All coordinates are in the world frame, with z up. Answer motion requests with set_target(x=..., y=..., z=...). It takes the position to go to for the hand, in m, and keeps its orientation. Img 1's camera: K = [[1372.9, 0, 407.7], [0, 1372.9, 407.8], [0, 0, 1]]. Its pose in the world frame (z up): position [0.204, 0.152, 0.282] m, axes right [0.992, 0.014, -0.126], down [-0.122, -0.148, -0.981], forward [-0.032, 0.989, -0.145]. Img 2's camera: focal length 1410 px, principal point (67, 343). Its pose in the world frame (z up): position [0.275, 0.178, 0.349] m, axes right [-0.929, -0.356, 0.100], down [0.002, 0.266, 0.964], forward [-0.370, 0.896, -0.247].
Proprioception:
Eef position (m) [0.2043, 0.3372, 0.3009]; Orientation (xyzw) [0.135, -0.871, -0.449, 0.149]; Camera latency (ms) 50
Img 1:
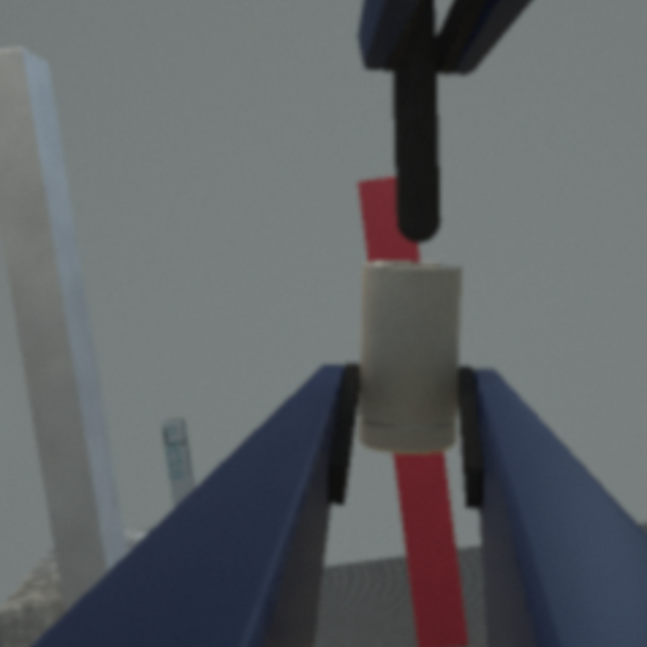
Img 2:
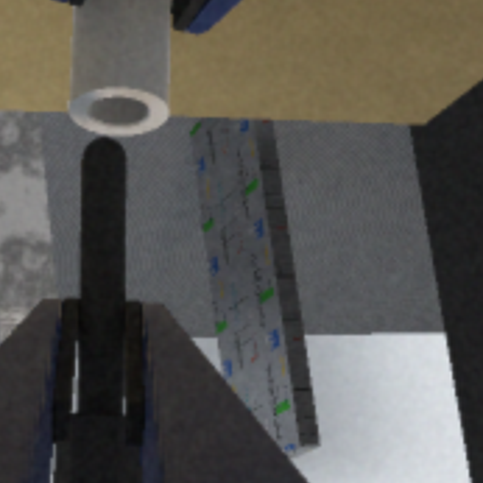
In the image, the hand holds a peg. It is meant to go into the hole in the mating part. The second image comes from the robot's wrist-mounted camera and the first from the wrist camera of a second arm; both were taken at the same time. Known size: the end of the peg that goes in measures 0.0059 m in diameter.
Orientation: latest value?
[0.135, -0.871, -0.449, 0.149]
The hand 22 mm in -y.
set_target(x=0.2043, y=0.3152, z=0.3009)
